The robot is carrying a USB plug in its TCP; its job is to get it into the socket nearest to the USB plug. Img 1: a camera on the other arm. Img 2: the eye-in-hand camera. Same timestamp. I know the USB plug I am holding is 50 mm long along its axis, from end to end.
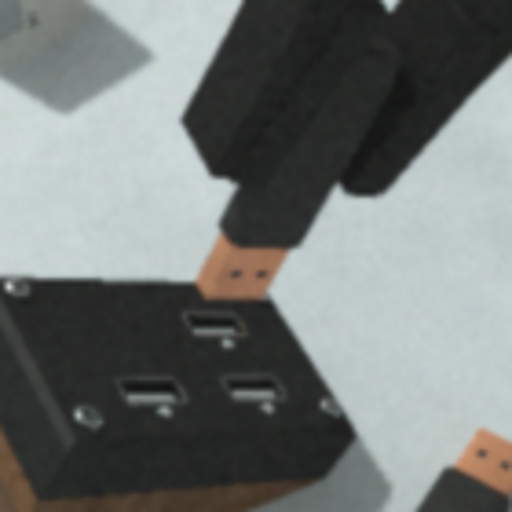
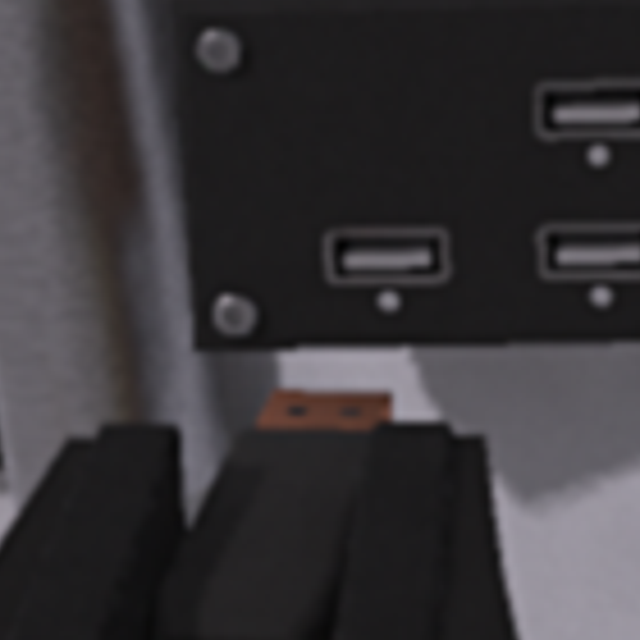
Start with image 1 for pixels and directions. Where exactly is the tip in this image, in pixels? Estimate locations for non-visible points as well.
(229, 289)
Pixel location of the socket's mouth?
(151, 390)
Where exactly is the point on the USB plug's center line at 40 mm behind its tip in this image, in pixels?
(335, 97)
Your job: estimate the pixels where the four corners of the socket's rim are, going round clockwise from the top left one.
(118, 381), (173, 380), (185, 400), (129, 402)
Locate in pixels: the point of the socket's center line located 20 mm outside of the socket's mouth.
(201, 312)
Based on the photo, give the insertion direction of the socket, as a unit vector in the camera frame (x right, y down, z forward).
[-0.48, 0.66, 0.58]
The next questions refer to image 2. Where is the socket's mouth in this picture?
(387, 256)
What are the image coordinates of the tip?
(333, 410)
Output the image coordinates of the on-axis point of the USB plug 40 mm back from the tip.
(253, 606)
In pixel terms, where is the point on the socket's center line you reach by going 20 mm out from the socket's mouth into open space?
(372, 322)
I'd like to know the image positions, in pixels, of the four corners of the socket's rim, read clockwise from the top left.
(331, 236), (441, 234), (442, 275), (333, 277)
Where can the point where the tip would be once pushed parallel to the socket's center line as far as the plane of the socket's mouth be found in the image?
(361, 298)
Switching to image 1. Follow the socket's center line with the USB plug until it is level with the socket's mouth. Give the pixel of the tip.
(149, 412)
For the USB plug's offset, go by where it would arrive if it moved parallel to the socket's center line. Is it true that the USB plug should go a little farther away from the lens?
Yes
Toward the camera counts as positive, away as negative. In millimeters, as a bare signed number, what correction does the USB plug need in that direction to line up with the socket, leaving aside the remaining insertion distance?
-5.7
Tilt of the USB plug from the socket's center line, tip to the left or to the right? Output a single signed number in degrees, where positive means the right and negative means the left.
3
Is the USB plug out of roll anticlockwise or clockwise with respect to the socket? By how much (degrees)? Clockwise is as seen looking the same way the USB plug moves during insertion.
clockwise, 1°
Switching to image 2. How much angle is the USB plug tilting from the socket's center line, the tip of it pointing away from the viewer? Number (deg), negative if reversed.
1
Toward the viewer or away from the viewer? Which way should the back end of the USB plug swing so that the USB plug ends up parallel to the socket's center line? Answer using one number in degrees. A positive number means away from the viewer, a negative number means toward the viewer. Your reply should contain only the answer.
1
